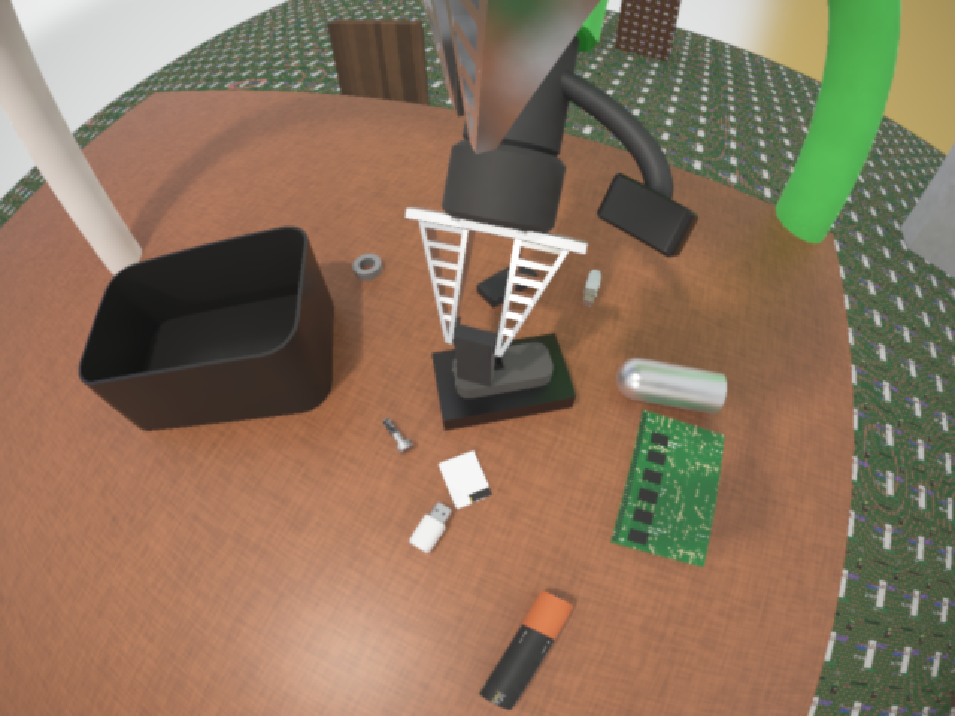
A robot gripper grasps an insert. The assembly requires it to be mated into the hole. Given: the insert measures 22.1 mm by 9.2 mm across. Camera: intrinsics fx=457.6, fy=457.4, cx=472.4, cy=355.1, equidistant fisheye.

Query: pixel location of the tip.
(475, 376)
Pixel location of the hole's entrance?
(485, 364)
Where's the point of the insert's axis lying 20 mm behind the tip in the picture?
(474, 359)
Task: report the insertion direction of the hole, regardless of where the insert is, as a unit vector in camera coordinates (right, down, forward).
[0.02, 0.54, 0.84]
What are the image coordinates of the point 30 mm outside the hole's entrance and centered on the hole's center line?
(486, 338)
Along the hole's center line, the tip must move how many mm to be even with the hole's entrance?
2.1 mm
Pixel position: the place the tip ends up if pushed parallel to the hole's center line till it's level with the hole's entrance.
(475, 378)
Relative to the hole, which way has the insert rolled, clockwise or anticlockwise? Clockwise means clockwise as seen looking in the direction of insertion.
Clockwise
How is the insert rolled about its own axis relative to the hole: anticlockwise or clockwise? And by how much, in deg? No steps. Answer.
28 degrees clockwise
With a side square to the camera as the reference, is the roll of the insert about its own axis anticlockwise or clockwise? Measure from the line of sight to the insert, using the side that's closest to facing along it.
Clockwise
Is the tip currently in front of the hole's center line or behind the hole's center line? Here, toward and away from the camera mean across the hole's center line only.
In front
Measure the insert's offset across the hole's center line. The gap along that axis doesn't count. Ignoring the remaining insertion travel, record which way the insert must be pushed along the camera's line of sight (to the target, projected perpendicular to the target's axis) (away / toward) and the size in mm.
Away, 9.8 mm
